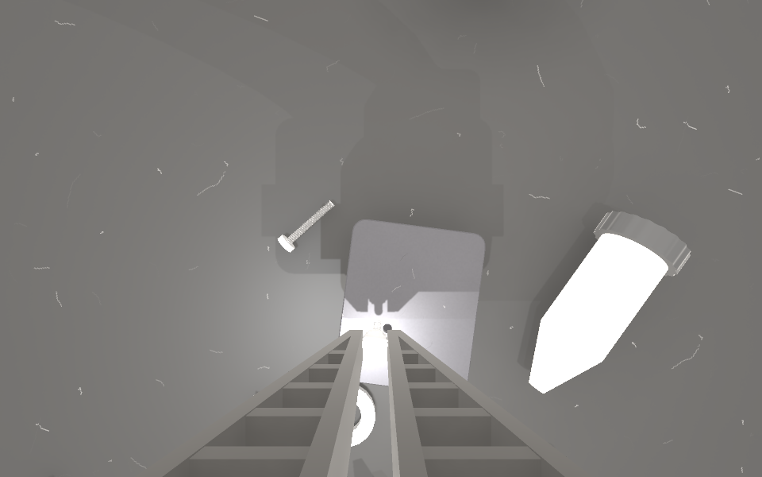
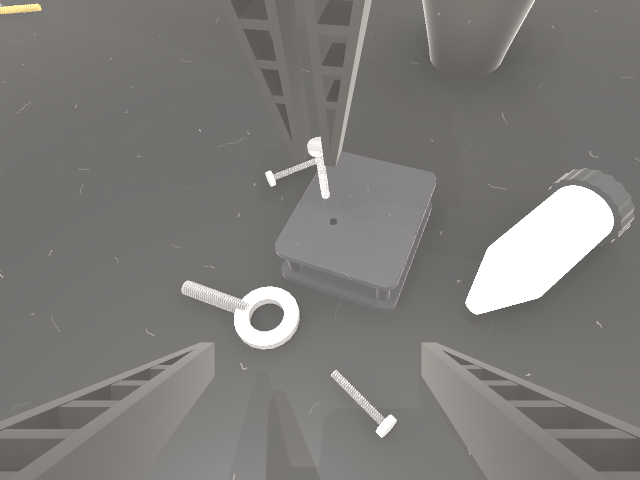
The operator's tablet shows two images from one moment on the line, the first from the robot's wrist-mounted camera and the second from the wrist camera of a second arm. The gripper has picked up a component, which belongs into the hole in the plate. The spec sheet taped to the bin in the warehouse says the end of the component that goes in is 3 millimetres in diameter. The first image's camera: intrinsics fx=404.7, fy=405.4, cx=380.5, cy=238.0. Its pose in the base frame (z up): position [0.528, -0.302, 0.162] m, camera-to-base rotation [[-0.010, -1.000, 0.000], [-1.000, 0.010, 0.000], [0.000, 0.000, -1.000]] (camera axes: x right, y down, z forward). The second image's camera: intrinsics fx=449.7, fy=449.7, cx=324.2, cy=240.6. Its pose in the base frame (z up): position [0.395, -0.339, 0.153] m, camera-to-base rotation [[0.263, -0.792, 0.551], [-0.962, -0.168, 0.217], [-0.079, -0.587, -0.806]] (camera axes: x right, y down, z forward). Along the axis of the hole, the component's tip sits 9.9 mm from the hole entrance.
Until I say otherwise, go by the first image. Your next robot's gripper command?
Shift the component 3.3 mm right and 3.6 mm down in the image. Then slide it straight in.
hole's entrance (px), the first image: (387, 328)
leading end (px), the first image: (378, 324)
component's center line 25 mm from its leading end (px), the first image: (374, 343)
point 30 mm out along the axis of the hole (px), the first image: (389, 352)
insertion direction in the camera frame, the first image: [0.00, 0.00, 1.00]
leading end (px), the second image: (325, 196)
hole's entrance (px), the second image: (333, 221)
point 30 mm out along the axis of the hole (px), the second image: (327, 164)
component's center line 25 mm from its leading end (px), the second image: (317, 144)
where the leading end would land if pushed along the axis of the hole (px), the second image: (327, 212)
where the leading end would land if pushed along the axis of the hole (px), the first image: (378, 318)

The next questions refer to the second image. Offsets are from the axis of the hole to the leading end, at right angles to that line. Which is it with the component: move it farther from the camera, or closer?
Move it closer to the camera, 4.5 mm.

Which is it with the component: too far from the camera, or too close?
Too far from the camera, 4.5 mm.

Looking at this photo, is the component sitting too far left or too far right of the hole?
It's sitting too far left.

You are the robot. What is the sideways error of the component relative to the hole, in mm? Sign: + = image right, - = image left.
-1.8 mm
